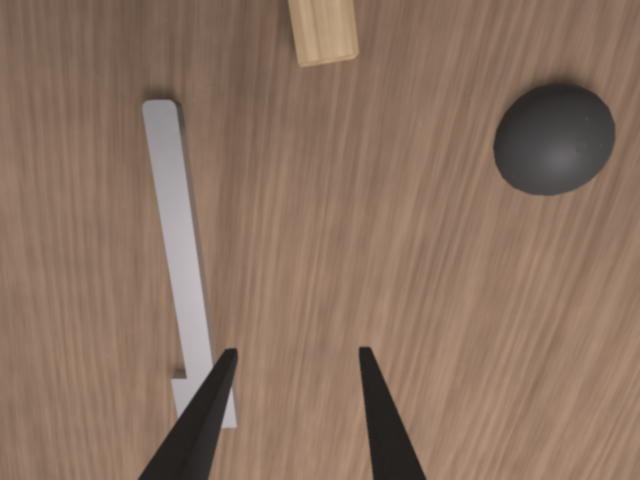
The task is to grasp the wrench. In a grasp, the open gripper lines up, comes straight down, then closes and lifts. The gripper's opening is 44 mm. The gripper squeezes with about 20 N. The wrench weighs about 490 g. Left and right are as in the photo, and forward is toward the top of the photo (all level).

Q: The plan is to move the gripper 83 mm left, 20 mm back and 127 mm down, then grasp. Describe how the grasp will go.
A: It's held firmly, and lifts cleanly.

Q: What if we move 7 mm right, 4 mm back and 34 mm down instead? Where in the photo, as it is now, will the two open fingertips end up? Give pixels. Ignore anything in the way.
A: (269, 316) and (367, 315)

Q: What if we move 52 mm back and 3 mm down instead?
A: (247, 456) and (354, 454)
